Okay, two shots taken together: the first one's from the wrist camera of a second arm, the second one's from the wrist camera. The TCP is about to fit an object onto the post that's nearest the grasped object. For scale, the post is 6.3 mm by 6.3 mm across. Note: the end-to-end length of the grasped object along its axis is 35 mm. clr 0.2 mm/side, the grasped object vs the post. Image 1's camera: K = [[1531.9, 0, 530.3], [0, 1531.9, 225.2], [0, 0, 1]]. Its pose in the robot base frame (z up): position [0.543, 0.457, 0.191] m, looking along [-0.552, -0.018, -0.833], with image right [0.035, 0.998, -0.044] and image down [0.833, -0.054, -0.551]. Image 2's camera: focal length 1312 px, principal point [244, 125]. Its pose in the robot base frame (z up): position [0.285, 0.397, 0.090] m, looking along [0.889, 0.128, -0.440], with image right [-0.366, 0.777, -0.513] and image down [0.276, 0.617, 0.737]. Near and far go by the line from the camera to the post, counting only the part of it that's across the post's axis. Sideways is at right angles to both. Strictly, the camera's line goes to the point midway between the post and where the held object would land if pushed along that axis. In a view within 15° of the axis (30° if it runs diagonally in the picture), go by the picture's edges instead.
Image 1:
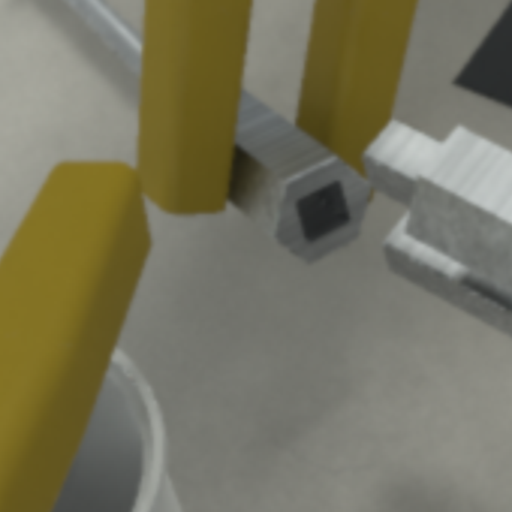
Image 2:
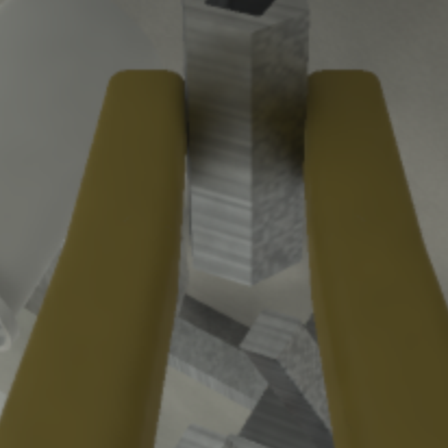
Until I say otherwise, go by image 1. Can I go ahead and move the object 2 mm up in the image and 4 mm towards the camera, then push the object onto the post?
No. Swing the object's tail end 6° down in the image and 26° towards the camera, pivoting on its leading end. Twist it 12° clockwise, as seen from its tail end. Then make that move, and push it straight on.
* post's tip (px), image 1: [400, 238]
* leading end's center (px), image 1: [323, 211]
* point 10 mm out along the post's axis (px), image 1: [336, 203]
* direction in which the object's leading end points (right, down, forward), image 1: [0.59, 0.39, -0.71]
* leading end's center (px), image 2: [244, 246]
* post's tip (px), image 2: [270, 333]
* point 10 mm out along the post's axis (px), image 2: [236, 286]
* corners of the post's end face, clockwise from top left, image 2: [263, 307], [301, 318], [276, 359], [238, 347]
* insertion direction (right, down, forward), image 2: [0.42, 0.66, 0.62]
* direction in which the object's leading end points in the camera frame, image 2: [0.00, 0.82, 0.58]
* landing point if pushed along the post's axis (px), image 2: [286, 307]
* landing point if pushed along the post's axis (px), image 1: [405, 256]
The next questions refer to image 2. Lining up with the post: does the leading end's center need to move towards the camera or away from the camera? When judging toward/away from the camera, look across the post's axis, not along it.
towards
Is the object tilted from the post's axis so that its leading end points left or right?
left
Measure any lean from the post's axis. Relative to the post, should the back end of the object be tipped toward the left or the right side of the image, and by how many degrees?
Toward the left side, 26 degrees
